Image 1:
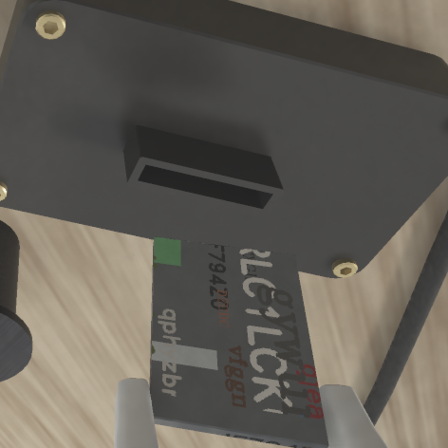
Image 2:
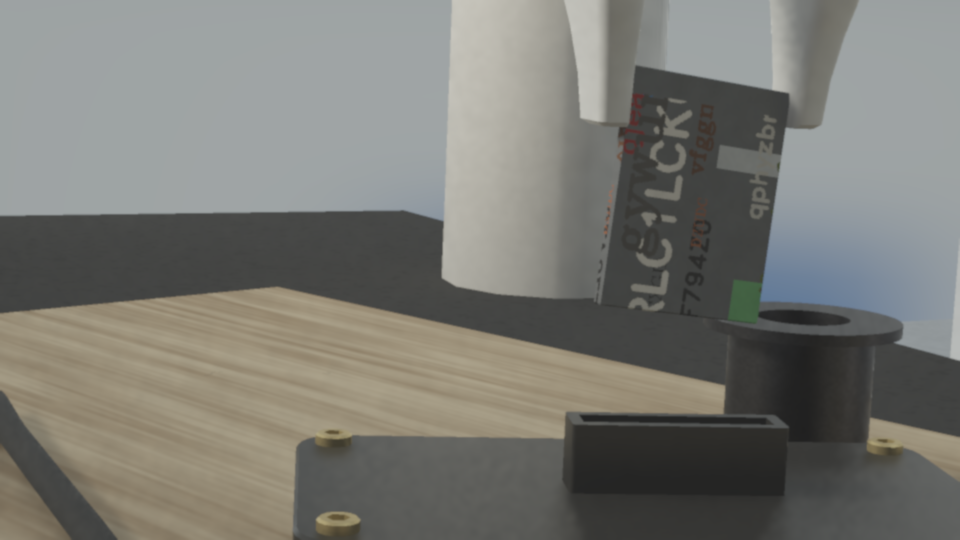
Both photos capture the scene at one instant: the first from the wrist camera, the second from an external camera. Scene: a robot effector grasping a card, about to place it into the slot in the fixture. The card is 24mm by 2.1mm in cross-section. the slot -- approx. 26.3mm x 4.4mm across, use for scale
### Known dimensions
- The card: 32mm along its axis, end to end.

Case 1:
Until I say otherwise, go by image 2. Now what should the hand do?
Tilt the card's rear end 5 degrees left and 7 degrees to the near side, pivoting on its leading end. Twist it 15 degrees clockwise, as seen from its rear end. Shift the card 0.8 mm right. Then slide it straight in.
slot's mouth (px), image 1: (205, 187)
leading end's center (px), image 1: (222, 248)
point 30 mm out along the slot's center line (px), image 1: (240, 323)
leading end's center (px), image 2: (676, 314)
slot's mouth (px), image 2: (676, 419)
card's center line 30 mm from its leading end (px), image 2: (708, 94)
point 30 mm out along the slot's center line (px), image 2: (688, 200)
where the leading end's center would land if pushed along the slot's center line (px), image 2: (670, 418)
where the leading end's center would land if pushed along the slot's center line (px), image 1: (207, 190)
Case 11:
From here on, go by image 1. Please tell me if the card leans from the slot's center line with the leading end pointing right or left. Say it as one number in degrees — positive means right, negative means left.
8
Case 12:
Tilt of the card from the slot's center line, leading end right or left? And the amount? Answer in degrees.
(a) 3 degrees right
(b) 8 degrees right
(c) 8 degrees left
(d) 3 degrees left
b
